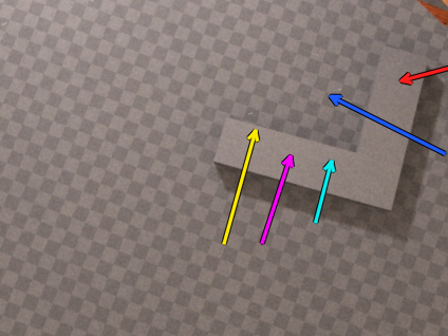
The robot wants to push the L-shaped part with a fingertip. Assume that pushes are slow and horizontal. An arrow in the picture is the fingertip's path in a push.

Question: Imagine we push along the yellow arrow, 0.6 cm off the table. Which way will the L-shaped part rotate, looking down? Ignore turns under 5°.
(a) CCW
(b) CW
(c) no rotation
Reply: b
